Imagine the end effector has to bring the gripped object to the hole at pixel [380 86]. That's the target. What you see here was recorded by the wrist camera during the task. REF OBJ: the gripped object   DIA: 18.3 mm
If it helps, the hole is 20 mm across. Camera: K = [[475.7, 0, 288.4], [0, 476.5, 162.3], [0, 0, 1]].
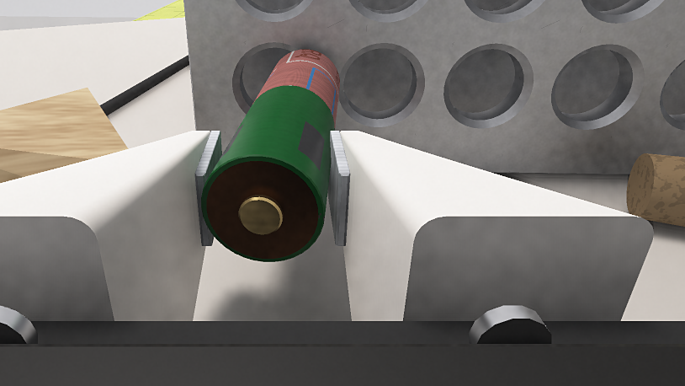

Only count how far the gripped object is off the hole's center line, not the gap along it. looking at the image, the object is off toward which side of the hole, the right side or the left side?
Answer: the left side
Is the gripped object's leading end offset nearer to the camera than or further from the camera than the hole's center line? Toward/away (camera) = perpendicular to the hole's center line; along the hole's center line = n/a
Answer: nearer
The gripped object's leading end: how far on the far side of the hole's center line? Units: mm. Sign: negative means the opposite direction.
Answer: -7.1
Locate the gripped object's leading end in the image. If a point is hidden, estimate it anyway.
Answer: (305, 83)
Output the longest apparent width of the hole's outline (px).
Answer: 76
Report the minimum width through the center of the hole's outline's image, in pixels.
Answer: 69
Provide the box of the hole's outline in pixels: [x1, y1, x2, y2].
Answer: [344, 50, 418, 121]
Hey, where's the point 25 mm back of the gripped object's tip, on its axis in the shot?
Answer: (294, 116)
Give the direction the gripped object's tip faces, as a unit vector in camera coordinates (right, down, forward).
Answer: [0.13, -0.44, 0.89]
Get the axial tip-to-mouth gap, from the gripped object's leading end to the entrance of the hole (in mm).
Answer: 3.0
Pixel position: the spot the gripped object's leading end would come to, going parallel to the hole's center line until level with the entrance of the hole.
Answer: (305, 80)
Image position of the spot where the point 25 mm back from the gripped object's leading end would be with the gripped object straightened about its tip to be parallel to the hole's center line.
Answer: (305, 115)
